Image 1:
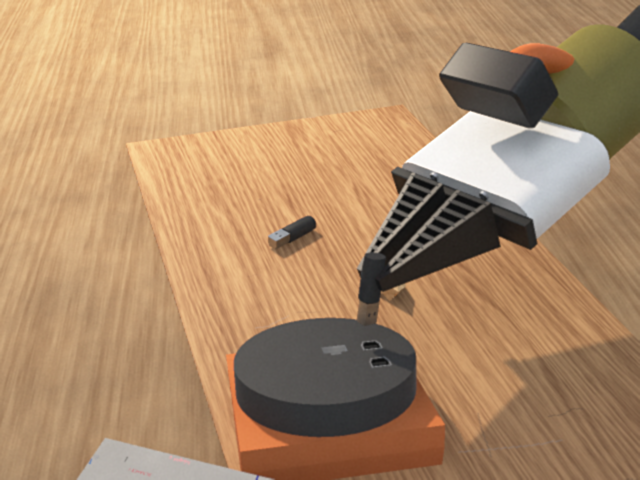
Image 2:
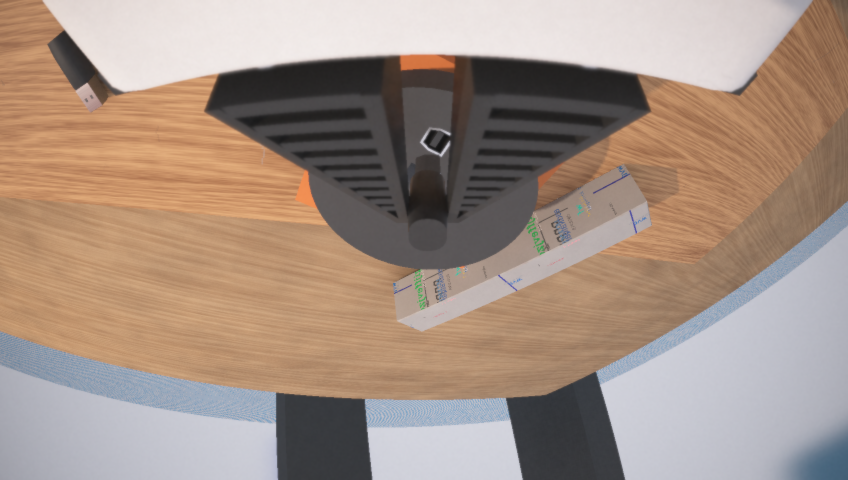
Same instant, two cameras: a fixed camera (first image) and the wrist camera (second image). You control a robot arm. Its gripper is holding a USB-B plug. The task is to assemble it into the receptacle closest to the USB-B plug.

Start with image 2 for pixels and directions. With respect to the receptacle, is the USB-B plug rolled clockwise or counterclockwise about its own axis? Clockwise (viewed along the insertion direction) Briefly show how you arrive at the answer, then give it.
Across its leading end, its midline runs from (416, 165) to (439, 165)
Matched to the receptacle, that would run from (417, 160) to (437, 169)
So it's rolled about 28° counterclockwise
Answer: counterclockwise

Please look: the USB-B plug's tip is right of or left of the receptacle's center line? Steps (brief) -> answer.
Leading end at (427, 165), receptacle at (436, 140)
Gap along the axis ≈ 12.4 mm
Pushed straight in, it lands at (430, 144)
Its miss has a component of 5.3 px left
Scale that way ≈ 2.97 px/mm
Offset = 5.3 / 2.97 = 1.8 mm
Answer: left

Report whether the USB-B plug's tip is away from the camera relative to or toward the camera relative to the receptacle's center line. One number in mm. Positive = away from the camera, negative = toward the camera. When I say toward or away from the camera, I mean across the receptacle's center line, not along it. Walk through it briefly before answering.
Image 2: leading end at (427, 165), receptacle at (436, 140)
Image 1: leading end at (365, 322), receptacle at (371, 345)
Let g be the gap along the axis, d the offset away from image 2's camera, and s the offset to the right in image 2
s ≈ -1.8 mm
In image 2 it looks 8.0 mm out along the axis: 0.53 g + 0.85 d + 0.01 s = 8.0
In image 1 it looks 11.2 mm out along the axis: 0.89 g - 0.25 d - 0.38 s = 11.2
Solving: g = 12.3 mm, d = 1.8 mm
Answer: 1.8

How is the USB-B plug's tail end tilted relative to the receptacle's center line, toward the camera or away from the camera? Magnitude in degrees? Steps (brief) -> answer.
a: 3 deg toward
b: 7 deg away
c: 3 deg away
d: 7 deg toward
If it were straight, the USB-B plug would be seen about 36° from end-on
It's seen about 29° from end-on
Its tail end leans 36 - 29 = 7° toward the camera, so its leading end points away from the camera
Answer: d

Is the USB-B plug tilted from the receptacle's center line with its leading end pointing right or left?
left

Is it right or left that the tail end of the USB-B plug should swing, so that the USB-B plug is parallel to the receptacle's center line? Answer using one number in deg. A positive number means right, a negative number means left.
-4
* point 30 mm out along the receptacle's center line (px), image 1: (370, 289)
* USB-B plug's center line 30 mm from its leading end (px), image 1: (373, 265)
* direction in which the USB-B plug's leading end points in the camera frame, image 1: [-0.11, 0.94, 0.33]
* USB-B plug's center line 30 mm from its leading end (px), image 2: (427, 223)
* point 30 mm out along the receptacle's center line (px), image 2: (429, 197)
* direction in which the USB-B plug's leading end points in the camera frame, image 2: [0.00, -0.65, 0.76]
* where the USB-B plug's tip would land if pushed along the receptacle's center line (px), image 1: (366, 344)

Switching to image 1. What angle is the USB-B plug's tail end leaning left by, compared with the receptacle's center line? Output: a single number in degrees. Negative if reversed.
-8

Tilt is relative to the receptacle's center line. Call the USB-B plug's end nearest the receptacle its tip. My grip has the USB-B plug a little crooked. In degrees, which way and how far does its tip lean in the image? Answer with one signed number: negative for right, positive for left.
8°

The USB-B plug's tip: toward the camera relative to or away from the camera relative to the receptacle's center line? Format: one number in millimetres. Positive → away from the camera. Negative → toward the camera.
0.5

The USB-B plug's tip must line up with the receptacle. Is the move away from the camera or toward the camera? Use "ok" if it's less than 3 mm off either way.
ok
